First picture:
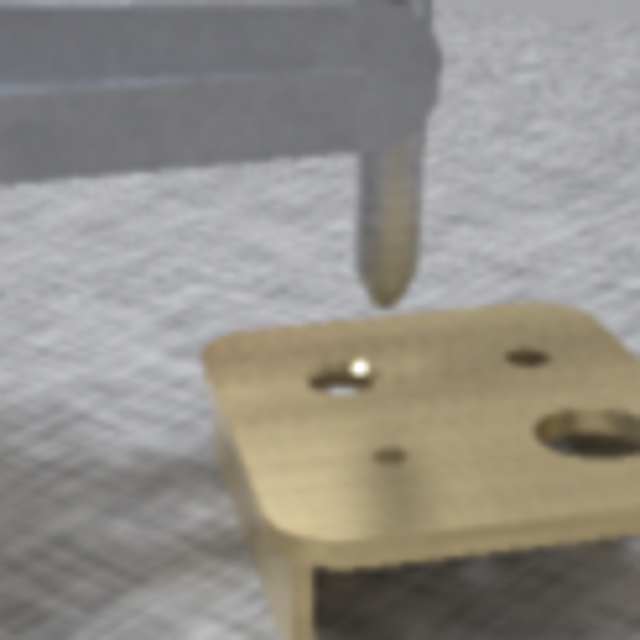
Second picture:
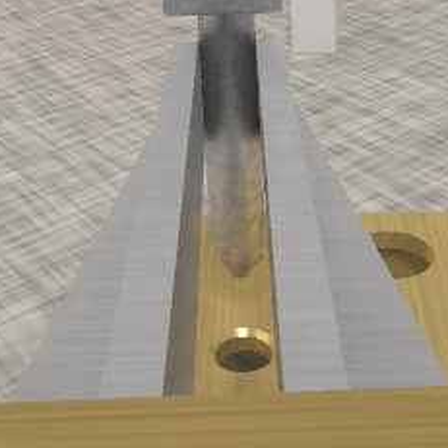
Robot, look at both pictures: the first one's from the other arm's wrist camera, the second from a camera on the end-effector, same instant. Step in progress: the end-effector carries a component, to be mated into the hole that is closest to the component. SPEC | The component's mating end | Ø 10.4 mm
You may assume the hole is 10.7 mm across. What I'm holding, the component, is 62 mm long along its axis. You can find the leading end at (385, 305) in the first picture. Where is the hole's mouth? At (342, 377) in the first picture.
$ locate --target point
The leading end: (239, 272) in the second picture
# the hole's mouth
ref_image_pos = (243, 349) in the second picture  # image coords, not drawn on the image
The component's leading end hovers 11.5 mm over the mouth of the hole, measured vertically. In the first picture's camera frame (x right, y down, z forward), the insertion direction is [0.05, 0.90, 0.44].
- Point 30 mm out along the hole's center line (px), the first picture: (339, 194)
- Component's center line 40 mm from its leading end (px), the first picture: (394, 46)
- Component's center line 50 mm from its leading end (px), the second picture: (226, 21)
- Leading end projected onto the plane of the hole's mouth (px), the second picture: (242, 325)
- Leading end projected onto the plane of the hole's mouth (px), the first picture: (385, 372)
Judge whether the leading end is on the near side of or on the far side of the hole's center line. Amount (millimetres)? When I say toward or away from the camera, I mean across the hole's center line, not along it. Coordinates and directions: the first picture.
Far side, 1.9 mm
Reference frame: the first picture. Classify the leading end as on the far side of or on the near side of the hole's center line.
Far side
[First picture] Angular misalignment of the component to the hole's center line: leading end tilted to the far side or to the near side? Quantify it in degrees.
Near side, 1°
